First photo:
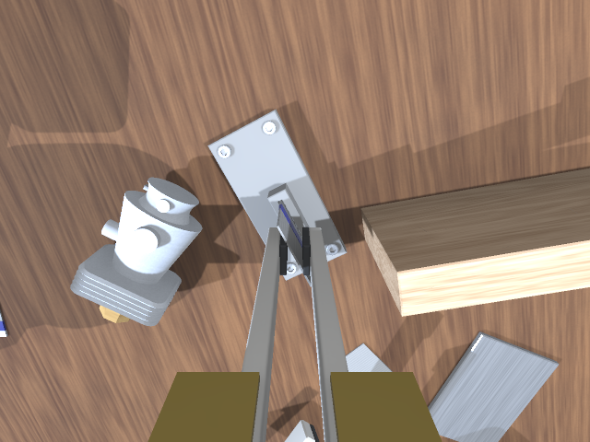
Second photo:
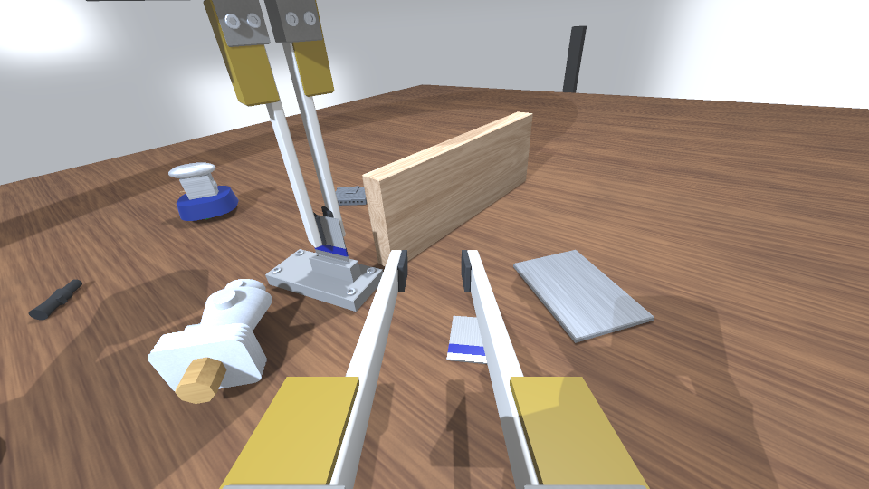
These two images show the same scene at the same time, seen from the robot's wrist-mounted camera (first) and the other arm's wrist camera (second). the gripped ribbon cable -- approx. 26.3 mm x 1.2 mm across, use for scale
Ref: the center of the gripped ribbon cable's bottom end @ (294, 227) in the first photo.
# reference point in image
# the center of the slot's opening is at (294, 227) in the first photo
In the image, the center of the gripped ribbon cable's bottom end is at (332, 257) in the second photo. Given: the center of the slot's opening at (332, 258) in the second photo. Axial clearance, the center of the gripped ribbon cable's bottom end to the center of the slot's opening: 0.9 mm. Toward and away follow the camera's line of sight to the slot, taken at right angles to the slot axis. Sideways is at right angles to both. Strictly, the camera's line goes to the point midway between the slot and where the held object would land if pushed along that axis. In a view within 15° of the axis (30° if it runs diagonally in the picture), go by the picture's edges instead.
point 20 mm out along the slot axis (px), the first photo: (294, 244)
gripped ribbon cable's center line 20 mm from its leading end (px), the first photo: (294, 245)
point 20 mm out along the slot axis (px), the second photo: (325, 232)
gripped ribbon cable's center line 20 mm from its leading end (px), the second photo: (325, 231)
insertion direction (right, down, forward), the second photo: [0.06, 0.83, 0.55]
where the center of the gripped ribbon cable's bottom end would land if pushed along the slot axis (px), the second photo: (333, 258)
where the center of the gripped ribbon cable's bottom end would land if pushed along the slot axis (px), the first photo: (294, 227)
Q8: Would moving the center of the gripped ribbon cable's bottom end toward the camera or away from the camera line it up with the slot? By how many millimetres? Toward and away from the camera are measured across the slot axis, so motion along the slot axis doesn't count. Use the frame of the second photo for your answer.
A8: toward, 0.2 mm
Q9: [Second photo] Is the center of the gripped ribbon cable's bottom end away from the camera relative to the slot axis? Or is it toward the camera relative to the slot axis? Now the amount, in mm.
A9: away, 0.2 mm
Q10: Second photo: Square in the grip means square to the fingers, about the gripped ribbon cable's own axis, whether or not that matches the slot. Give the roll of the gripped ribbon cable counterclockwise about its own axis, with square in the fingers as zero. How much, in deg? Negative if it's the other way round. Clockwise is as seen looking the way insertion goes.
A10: 27.0
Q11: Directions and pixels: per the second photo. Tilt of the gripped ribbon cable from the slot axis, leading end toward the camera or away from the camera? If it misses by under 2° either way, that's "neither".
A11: neither
